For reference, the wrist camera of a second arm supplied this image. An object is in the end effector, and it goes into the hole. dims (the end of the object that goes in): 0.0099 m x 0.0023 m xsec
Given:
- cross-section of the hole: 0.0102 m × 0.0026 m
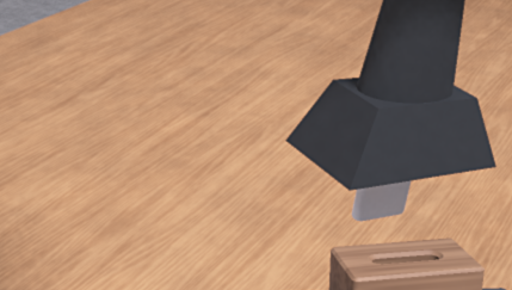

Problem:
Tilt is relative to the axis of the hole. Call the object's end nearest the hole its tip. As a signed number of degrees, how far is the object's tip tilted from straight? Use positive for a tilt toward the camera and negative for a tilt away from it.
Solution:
-6°

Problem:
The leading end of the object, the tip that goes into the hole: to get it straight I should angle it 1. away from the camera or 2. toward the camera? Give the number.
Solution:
2

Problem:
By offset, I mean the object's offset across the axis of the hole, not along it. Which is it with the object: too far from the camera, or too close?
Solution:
Too far from the camera, 12.3 mm.

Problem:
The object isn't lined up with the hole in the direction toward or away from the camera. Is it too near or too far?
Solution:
Too far

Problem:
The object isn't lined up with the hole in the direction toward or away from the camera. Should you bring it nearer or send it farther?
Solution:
Nearer

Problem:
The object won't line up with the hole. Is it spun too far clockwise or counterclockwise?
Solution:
It's spun 19° too far counterclockwise.

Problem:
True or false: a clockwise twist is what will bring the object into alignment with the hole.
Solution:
True

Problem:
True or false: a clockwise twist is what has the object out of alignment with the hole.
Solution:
False

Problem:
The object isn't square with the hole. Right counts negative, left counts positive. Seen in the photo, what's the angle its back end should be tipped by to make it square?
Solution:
8°

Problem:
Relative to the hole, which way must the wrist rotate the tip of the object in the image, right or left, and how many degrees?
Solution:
Right, 8 degrees

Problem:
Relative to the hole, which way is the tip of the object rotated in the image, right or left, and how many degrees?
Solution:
Left, 8 degrees

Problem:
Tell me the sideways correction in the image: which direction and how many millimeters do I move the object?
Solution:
Right, 4.6 mm

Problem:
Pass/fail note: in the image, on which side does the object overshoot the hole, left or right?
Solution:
Left

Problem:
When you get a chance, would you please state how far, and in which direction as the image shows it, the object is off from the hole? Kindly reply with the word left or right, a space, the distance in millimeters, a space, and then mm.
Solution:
left 4.6 mm
